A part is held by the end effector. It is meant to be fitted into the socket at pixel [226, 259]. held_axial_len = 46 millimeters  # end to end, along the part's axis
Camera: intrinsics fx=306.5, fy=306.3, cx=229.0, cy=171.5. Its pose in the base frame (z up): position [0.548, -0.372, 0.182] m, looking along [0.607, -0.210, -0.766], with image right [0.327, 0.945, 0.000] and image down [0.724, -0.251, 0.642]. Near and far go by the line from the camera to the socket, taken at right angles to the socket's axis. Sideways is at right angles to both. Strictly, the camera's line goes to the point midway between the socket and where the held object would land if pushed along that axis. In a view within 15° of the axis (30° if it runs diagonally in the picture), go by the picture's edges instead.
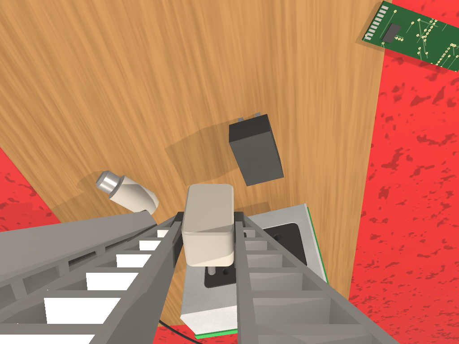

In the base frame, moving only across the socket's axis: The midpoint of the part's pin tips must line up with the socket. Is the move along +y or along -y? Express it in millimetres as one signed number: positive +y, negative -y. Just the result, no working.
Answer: -0.4
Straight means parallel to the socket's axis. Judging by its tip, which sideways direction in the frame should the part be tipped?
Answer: Right
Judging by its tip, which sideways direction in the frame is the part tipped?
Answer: Left
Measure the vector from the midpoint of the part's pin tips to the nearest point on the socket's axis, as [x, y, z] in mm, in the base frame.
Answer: [0.0, -0.4, -16.3]
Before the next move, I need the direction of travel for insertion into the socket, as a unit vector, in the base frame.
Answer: [1.00, 0.00, 0.00]
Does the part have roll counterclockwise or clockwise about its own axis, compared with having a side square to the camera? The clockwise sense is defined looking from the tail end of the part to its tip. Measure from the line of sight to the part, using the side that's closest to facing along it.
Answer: Clockwise
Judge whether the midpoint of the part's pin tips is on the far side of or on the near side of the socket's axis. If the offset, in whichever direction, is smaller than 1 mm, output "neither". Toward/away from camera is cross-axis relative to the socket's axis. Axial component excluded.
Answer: Near side
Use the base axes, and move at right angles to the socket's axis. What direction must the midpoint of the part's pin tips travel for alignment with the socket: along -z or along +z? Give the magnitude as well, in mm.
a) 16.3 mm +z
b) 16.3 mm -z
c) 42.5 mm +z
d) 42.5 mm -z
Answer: b
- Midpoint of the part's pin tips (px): (212, 258)
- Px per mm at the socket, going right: 1.4
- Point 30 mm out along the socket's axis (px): (210, 233)
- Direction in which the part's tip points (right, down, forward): [0.00, 0.78, 0.63]
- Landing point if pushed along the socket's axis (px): (226, 280)
